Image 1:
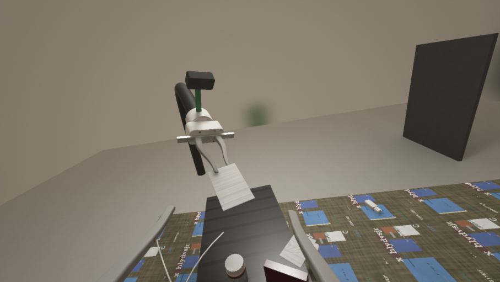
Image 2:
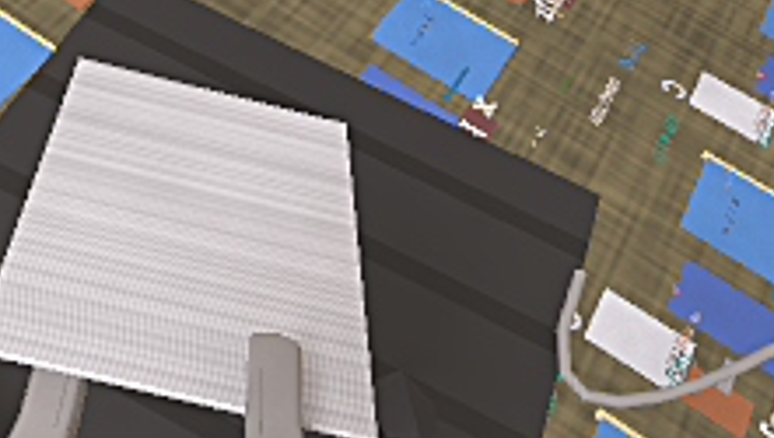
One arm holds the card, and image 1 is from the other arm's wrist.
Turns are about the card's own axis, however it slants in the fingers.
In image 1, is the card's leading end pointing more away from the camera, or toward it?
Toward

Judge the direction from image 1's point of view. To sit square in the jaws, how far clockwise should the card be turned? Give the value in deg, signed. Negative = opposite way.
13

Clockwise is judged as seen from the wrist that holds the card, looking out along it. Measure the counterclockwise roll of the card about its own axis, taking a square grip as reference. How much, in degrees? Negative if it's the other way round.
-13
